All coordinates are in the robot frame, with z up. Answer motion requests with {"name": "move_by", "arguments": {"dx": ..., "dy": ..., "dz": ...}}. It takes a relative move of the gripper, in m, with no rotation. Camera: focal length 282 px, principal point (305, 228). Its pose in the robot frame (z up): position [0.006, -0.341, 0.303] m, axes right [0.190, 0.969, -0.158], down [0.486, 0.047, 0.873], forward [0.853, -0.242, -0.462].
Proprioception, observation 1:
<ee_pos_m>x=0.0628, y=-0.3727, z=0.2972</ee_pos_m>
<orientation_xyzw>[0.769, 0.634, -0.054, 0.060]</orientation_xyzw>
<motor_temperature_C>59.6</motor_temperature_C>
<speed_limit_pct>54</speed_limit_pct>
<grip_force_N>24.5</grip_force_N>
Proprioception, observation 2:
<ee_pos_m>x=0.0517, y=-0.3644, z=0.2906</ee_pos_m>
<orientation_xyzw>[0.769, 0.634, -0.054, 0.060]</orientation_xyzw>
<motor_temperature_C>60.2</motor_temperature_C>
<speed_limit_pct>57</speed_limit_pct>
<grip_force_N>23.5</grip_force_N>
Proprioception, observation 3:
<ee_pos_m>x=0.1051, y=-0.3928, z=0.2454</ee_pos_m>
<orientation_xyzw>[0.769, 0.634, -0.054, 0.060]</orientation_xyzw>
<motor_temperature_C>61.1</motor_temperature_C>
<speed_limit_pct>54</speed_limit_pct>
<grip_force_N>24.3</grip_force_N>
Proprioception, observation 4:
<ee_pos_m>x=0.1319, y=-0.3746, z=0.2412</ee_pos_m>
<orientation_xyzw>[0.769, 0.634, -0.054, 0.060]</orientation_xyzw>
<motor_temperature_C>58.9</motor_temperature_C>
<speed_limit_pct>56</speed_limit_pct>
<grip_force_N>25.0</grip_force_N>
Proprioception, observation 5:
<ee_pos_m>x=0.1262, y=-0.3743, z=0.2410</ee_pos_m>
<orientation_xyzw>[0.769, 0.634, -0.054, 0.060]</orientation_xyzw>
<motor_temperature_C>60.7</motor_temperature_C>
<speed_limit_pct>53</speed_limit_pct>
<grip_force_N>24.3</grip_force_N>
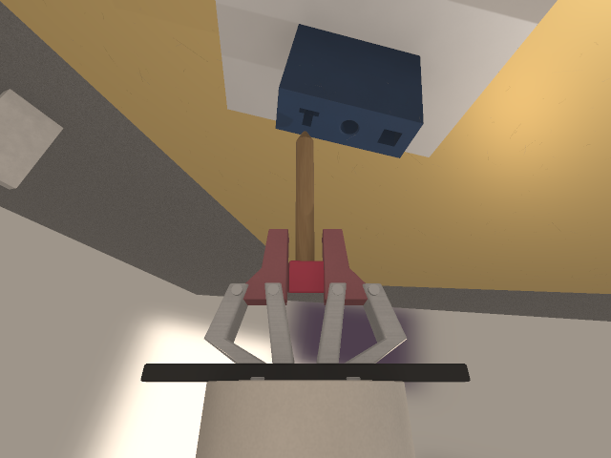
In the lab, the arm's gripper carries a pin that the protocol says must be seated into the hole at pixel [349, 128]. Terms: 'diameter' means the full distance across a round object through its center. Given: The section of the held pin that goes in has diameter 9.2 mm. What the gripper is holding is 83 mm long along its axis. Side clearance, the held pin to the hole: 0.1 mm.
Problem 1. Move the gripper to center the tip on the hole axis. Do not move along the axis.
{"name": "move_by", "arguments": {"dx": 0.0047, "dy": 0.0224, "dz": 0.0000}}
